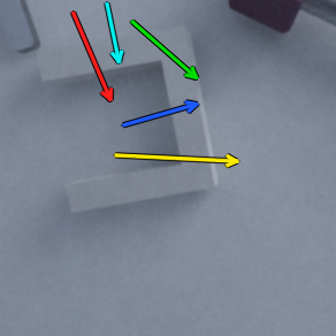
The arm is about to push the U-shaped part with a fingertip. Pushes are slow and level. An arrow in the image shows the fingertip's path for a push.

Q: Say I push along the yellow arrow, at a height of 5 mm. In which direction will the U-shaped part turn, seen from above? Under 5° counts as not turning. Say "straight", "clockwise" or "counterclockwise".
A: counterclockwise

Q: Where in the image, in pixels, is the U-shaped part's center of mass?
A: (147, 118)

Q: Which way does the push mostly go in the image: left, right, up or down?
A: right

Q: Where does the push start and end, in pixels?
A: From (116, 155) to (236, 161)
